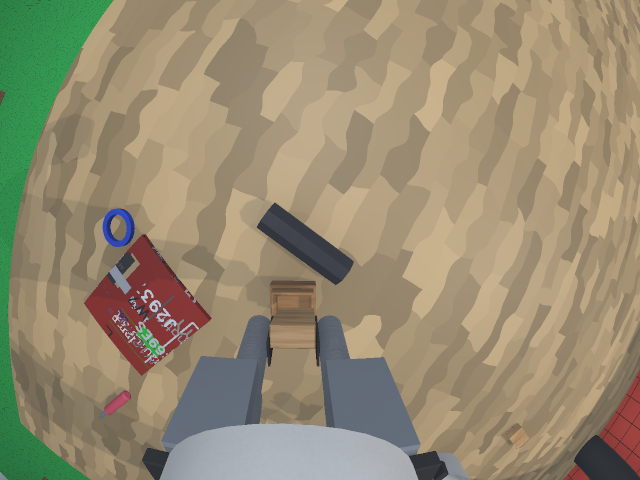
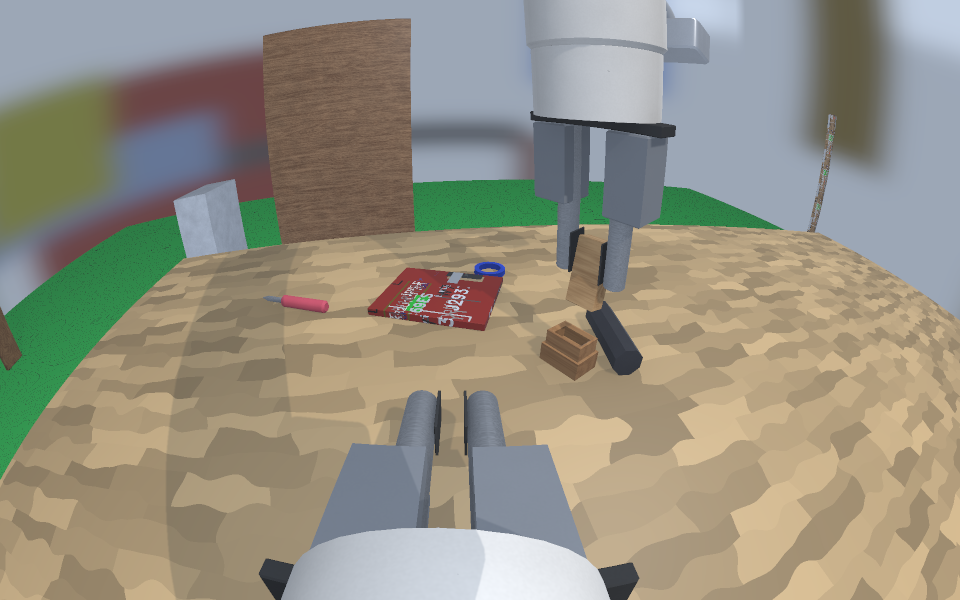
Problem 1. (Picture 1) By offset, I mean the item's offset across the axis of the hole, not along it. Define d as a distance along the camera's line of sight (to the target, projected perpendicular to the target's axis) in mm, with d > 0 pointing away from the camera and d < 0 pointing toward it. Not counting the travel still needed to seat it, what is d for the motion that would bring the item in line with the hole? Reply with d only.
2
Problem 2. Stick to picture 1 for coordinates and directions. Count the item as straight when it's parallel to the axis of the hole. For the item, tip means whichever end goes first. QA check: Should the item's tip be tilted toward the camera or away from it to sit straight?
The tip should be tilted 9.0° toward the camera.
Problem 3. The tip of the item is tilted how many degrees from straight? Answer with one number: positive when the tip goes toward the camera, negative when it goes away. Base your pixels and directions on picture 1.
-9.0°
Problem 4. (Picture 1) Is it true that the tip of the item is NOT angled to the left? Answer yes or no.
yes
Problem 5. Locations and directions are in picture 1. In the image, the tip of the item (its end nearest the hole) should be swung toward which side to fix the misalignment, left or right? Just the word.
left
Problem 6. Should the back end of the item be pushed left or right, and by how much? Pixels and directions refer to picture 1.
Right, 1.7°
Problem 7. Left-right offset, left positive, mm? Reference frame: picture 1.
-3 mm
